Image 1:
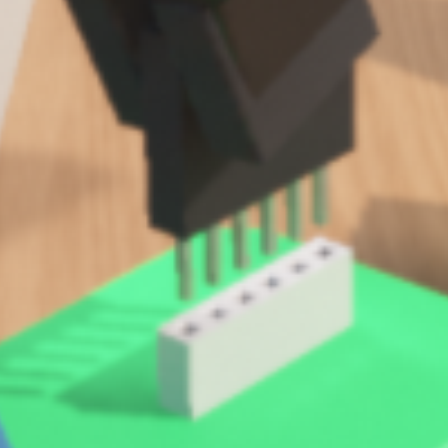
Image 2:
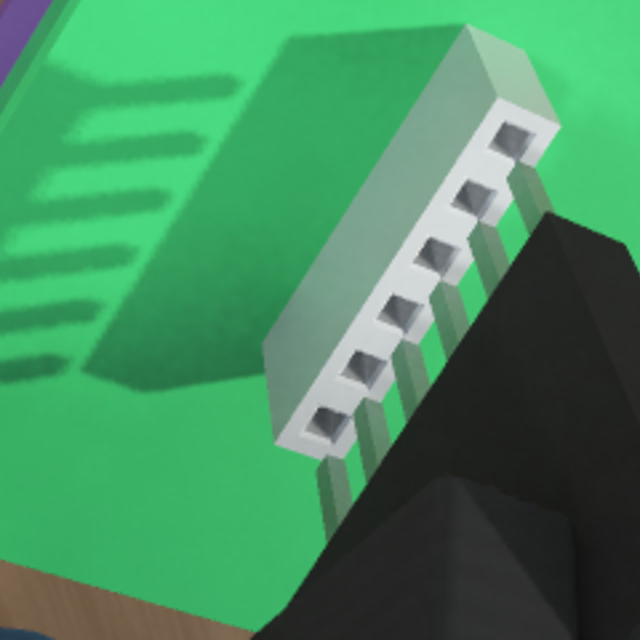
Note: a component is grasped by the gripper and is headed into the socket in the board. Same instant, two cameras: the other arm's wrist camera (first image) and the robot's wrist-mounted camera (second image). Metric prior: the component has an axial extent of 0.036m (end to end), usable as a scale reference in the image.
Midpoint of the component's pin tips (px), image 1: (254, 260)
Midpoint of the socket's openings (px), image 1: (256, 288)
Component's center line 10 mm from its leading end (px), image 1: (253, 188)
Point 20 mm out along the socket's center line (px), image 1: (253, 143)
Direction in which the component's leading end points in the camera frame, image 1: [0.07, 0.89, 0.46]
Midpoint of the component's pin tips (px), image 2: (424, 321)
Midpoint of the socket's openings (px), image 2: (416, 286)
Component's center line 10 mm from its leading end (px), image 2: (453, 427)
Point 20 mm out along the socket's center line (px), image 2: (475, 502)
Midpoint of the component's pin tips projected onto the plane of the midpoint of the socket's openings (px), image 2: (414, 285)
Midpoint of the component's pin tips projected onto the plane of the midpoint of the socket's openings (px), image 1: (255, 288)
